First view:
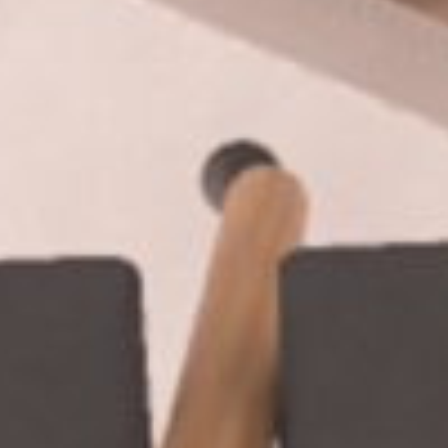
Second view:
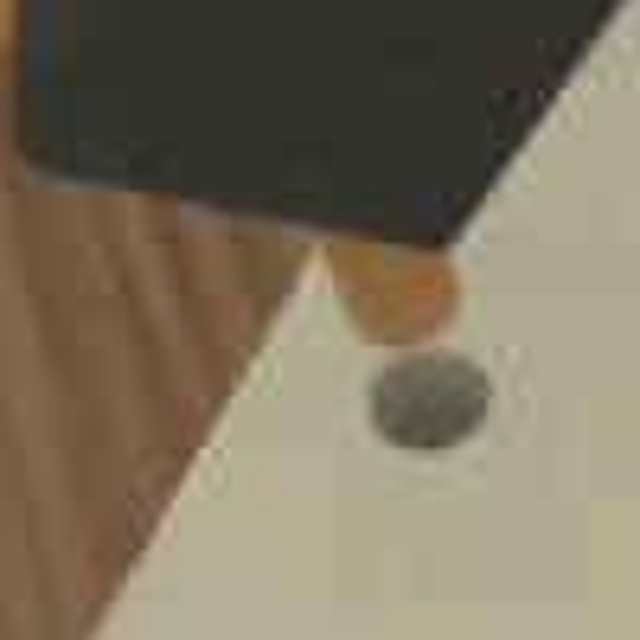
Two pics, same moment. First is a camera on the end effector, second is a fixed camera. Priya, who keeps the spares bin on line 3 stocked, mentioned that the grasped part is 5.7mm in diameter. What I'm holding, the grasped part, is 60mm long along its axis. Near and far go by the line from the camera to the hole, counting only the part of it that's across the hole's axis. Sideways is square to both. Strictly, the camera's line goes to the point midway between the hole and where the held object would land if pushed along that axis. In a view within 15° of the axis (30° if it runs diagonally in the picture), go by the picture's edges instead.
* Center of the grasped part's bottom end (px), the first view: [267, 205]
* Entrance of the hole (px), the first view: [242, 180]
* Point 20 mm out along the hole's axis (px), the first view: [250, 265]
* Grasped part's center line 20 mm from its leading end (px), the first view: [248, 299]
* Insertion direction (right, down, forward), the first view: [-0.02, -0.18, 0.98]
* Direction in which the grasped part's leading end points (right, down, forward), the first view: [0.08, -0.18, 0.98]
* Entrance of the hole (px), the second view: [429, 399]
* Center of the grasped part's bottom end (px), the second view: [402, 296]
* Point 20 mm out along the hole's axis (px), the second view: [356, 172]
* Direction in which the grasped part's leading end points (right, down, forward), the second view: [-0.05, 0.42, 0.91]
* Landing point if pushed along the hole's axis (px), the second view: [426, 372]
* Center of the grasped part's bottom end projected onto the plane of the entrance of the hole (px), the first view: [263, 178]
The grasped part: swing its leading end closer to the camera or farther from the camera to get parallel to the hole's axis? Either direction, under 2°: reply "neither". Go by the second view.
Closer
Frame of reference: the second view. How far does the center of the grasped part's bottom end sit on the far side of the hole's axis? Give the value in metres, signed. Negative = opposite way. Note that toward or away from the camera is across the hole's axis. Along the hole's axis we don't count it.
0.0015
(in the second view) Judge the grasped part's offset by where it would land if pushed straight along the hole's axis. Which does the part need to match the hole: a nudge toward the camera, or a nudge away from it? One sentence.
It needs a nudge toward the camera.
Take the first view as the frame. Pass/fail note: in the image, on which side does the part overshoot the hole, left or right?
Right
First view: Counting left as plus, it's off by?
-1.6 mm
